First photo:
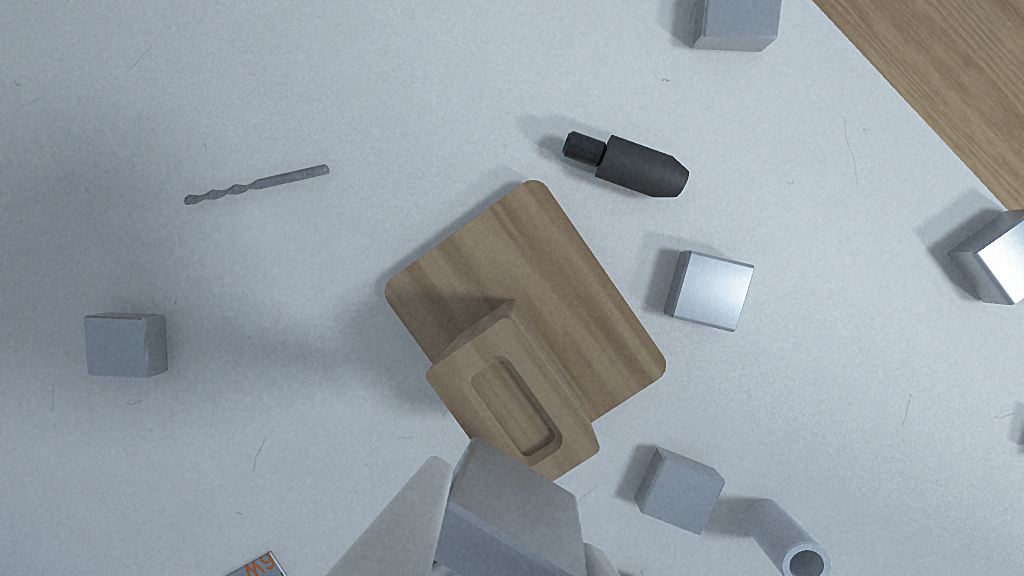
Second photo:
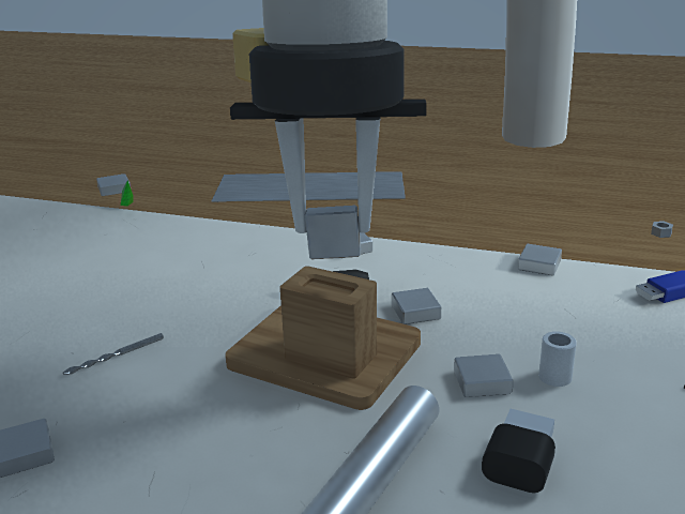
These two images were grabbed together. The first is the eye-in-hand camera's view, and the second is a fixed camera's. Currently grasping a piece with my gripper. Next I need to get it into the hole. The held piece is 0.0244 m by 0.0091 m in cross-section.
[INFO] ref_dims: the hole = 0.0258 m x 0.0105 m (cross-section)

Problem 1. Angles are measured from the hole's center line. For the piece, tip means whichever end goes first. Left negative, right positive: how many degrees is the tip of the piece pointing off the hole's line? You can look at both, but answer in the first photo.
2°

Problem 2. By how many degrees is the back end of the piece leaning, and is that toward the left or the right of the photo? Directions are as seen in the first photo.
2°, toward the left.

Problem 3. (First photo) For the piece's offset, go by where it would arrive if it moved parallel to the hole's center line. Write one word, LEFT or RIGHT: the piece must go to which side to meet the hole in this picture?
LEFT

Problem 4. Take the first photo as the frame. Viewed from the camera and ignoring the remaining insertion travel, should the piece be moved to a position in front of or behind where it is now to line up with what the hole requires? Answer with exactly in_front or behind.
in_front

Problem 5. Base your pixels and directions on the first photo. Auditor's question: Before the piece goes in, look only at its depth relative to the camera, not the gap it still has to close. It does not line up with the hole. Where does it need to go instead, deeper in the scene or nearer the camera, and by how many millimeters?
Nearer the camera, 6.6 mm

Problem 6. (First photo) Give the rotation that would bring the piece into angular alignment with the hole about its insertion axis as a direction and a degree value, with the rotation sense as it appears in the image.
clockwise 25 deg

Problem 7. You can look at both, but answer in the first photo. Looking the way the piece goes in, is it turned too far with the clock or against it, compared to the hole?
Against it

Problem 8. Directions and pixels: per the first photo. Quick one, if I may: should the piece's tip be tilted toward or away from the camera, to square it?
Toward

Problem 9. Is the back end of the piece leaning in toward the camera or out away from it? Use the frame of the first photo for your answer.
toward

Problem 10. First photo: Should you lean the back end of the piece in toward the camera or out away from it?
away
